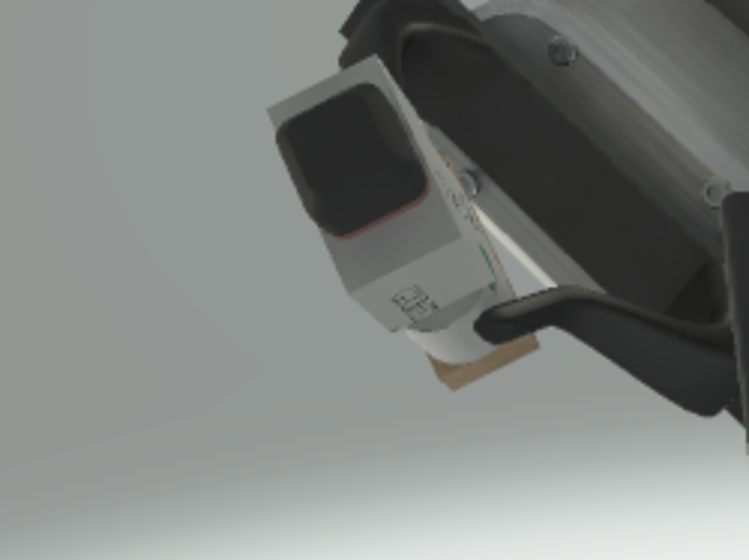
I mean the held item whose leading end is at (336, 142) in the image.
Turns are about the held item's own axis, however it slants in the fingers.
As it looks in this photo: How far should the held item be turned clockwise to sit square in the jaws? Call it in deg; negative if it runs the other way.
-18.8
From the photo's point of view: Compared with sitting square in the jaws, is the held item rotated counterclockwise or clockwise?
clockwise
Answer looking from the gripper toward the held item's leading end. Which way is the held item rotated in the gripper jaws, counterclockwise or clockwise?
counterclockwise
